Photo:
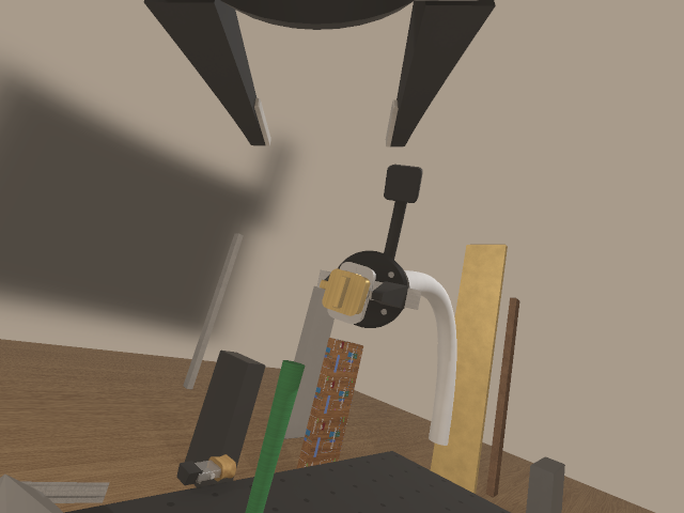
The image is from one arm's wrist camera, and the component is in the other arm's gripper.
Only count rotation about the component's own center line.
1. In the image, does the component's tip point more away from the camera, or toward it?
Toward
